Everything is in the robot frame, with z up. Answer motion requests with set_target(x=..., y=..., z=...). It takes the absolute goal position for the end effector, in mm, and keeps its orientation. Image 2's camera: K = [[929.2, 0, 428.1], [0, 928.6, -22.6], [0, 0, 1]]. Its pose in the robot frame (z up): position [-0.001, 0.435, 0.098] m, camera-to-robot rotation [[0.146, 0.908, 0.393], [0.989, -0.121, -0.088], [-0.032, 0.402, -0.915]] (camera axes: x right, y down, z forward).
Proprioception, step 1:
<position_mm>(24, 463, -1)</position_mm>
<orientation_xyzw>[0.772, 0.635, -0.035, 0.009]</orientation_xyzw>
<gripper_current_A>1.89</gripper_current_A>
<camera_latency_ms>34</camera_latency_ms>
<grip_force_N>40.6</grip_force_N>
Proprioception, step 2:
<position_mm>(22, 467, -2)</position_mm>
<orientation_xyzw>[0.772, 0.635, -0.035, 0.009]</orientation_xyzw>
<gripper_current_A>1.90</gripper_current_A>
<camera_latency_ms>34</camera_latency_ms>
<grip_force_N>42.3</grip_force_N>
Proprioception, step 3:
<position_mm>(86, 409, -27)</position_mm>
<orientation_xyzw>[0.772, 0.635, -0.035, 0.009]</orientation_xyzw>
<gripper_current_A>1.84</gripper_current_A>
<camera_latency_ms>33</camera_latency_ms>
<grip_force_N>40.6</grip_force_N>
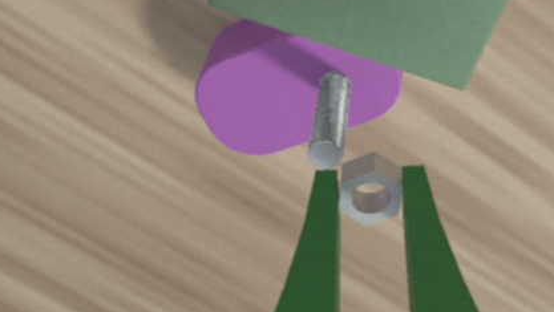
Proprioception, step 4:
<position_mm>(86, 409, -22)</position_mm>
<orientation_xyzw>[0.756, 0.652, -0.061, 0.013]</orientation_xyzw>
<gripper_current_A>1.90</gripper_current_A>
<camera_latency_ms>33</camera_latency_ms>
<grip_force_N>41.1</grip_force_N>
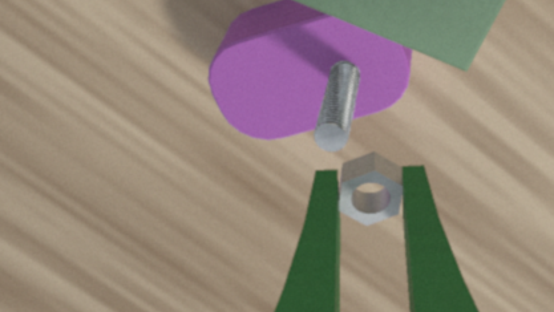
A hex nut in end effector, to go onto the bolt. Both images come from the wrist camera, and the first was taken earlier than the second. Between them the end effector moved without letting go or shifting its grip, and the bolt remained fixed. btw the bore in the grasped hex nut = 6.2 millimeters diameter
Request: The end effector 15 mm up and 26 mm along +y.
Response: set_target(x=86, y=435, z=-7)
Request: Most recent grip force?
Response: 41.1 N
